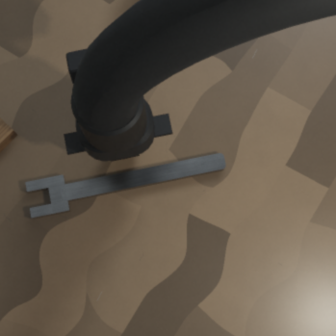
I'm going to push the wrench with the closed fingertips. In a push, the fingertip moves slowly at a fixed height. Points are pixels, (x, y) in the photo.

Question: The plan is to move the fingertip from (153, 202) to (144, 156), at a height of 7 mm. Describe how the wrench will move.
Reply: It slides, and turns counterclockwise by about 20° (seen from above).
